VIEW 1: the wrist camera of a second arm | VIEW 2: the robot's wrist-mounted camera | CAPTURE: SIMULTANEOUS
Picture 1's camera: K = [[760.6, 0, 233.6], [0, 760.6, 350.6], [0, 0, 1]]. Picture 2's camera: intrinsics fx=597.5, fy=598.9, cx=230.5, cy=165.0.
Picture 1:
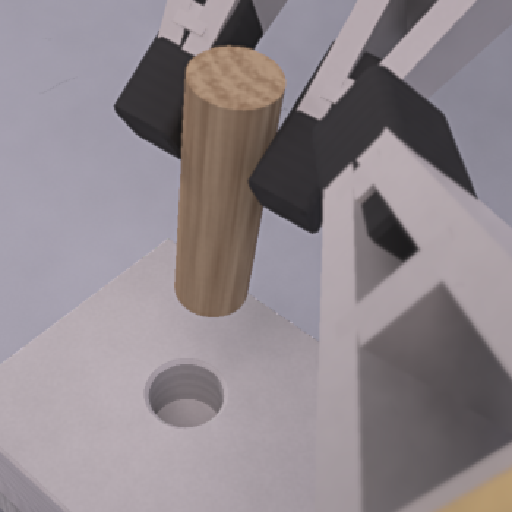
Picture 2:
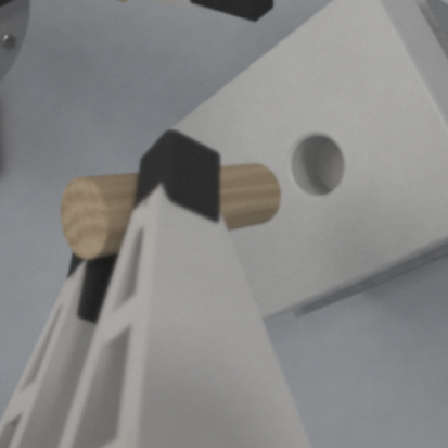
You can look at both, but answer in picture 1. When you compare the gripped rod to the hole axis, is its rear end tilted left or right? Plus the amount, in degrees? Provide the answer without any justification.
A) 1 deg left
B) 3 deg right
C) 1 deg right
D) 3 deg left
B
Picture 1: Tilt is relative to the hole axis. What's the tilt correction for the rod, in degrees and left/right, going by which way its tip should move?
3° right
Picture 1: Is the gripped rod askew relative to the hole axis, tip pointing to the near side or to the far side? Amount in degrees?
Far side, 2 deg
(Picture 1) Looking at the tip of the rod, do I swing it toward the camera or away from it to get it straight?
Toward
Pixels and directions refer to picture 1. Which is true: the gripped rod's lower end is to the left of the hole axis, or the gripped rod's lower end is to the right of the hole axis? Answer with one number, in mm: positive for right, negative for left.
4.0
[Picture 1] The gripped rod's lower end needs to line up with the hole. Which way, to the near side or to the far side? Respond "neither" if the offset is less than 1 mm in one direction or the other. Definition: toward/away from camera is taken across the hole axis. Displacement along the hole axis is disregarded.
Near side
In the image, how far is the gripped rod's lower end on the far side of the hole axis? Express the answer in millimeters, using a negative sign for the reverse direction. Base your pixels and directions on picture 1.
3.5
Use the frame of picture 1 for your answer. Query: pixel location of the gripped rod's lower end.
[211, 287]
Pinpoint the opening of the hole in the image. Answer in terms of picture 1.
[186, 392]
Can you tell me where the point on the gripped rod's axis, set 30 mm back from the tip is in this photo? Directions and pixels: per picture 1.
[228, 139]
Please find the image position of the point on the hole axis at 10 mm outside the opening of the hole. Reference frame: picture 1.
[186, 360]
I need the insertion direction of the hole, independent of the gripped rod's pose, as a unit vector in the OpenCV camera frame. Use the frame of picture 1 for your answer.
[-0.05, 0.59, 0.81]
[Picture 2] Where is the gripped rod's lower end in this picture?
[256, 193]
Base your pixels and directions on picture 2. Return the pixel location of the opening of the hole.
[315, 165]
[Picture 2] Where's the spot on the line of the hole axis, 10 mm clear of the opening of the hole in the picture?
[291, 166]
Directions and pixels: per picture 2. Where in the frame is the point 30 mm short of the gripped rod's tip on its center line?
[134, 210]
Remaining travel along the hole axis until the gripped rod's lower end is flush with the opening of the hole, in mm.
25.2 mm
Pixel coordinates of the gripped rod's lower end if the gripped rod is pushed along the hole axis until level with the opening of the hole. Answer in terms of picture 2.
[322, 187]
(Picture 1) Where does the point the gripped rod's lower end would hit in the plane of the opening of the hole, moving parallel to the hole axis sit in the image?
[208, 376]
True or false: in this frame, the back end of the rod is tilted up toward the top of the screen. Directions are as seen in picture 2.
False
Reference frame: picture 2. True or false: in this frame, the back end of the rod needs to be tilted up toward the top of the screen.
True
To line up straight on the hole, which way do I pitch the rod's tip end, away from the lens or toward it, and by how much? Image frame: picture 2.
Away from the lens, 3°
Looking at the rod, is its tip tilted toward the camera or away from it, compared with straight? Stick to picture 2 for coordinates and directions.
toward
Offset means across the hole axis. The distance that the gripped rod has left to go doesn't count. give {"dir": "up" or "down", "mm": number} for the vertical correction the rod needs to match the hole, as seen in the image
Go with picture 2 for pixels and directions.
{"dir": "up", "mm": 5.1}
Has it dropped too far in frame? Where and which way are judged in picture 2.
Yes
